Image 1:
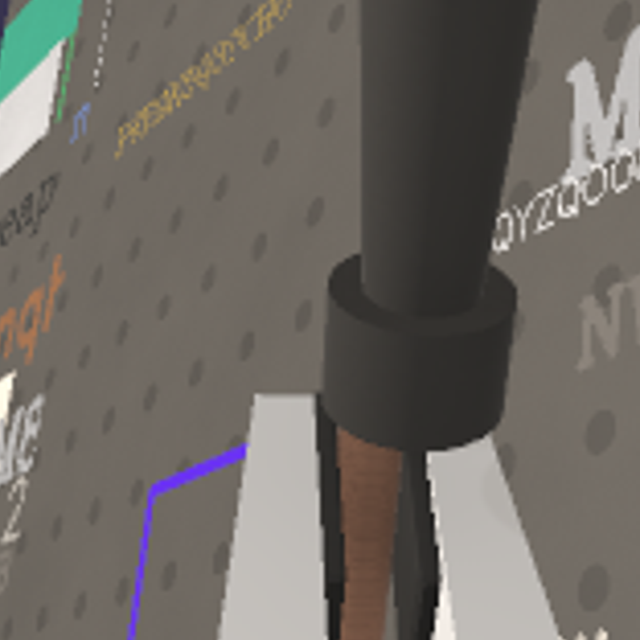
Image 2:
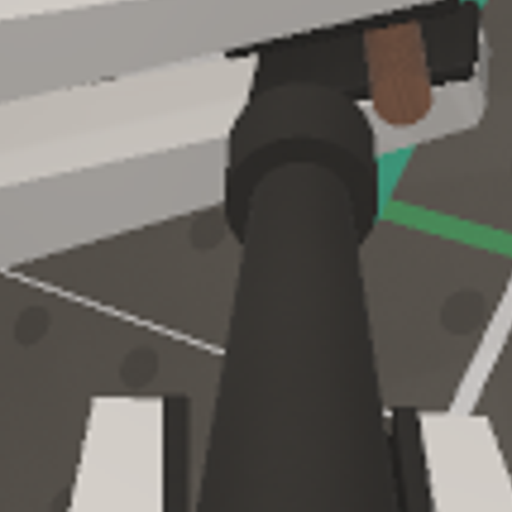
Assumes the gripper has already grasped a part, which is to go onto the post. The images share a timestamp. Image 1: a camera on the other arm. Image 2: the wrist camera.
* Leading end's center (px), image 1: [412, 403]
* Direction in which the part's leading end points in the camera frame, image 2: [0.04, -0.59, 0.80]
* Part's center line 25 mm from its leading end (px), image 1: [440, 88]
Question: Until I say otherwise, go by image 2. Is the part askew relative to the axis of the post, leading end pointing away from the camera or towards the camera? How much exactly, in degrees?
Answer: 0°
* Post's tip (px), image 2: [402, 100]
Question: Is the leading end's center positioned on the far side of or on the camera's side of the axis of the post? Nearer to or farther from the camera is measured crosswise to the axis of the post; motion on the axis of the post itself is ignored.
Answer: Far side
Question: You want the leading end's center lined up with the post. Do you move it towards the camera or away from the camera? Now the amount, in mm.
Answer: Towards, 3.4 mm
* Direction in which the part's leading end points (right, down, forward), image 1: [-0.05, 0.85, 0.52]
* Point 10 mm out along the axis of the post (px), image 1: [389, 230]
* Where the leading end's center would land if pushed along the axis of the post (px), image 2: [301, 144]
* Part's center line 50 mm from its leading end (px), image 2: [297, 506]
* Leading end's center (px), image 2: [301, 147]
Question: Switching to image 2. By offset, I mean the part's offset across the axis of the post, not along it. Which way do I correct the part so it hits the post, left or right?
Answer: right
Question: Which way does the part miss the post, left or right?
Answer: left
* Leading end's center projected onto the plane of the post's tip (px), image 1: [411, 408]
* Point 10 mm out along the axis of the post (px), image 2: [411, 157]
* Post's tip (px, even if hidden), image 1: [379, 344]
